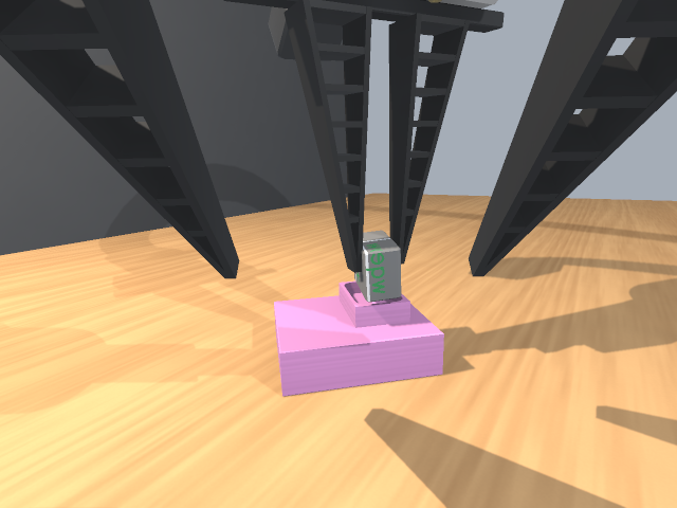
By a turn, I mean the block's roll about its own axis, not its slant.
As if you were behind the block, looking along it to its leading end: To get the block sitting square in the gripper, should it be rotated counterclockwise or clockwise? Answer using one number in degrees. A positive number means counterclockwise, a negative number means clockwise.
16
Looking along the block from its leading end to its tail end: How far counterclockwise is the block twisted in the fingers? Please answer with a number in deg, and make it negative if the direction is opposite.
16
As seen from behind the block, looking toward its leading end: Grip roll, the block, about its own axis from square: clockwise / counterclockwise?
Clockwise
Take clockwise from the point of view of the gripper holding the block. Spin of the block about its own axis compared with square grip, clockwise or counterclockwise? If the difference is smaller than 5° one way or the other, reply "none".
Clockwise
